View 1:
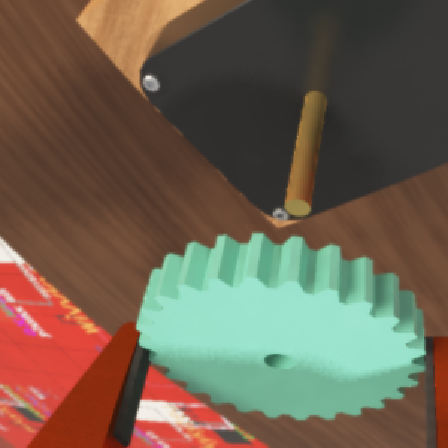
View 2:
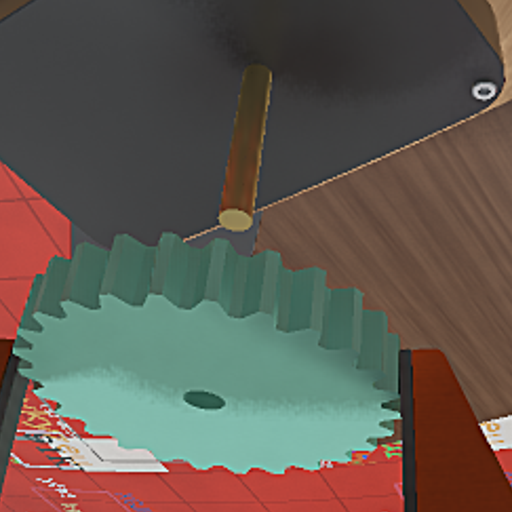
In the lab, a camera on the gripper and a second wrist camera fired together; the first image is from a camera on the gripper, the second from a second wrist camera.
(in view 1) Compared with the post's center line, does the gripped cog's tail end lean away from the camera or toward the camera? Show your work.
Leading end at (283, 321)
10 mm back along its center line: (278, 371)
If it were straight, that would be at (277, 372)
The difference has a component of 0.9 px toward the camera
At about 2.55 px/mm, that's 0.9 / 2.55 = 0.4 mm
Its tail end leans asin(0.4 / 10) = 2° that way, so its leading end points away from the camera
Answer: Toward

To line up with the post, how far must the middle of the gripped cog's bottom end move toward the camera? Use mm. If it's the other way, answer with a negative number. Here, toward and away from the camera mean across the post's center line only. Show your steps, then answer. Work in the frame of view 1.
View 1: leading end at (283, 321), post at (297, 207)
View 2: leading end at (212, 345), post at (235, 220)
Let g be the gap along the axis, d the offset away from view 1's camera, and s the offset to the right in view 1
s ≈ 0.6 mm
In view 1 it looks 20.4 mm out along the axis: 0.76 g + 0.65 d = 20.4
In view 2 it looks 16.7 mm out along the axis: 0.78 g - 0.63 d + 0.02 s = 16.7
Solving: g = 24.0 mm, d = 3.3 mm
Answer: 3.3
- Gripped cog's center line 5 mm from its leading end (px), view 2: (207, 378)
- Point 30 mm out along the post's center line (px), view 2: (211, 397)
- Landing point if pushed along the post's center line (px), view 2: (232, 206)
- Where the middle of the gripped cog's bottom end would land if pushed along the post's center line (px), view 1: (298, 218)

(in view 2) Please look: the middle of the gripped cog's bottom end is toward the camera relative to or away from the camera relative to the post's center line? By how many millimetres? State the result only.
Toward, 3.1 mm

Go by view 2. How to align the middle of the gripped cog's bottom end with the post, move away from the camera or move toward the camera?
Away

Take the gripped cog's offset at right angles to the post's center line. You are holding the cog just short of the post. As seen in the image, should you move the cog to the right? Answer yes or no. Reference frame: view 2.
Yes

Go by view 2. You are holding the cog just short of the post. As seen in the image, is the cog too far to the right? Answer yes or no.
No
